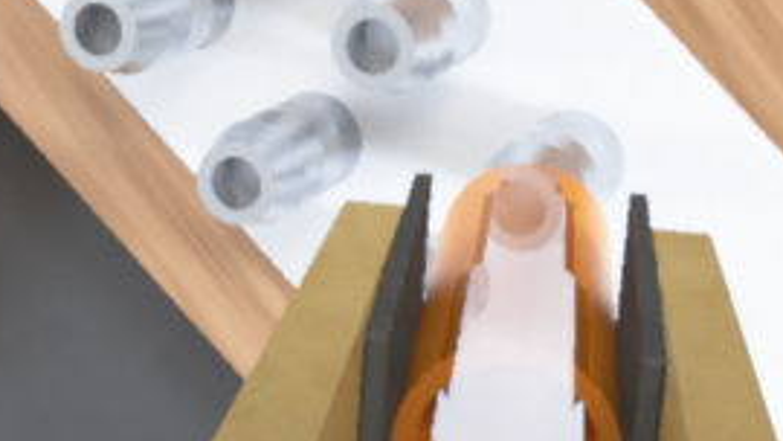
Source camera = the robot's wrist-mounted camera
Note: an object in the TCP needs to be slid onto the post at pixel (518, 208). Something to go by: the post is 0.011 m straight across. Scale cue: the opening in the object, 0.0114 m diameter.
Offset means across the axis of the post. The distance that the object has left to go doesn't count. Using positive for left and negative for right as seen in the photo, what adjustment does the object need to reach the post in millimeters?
+7.6 mm
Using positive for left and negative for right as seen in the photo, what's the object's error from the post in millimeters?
-7.6 mm
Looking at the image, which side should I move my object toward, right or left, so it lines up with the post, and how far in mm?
Left, 7.6 mm
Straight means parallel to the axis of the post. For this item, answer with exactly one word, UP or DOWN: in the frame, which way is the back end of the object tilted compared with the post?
DOWN
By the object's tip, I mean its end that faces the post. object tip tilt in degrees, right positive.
-15
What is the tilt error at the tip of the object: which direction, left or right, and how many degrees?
Left, 15°
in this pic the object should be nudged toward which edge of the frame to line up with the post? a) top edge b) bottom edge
b
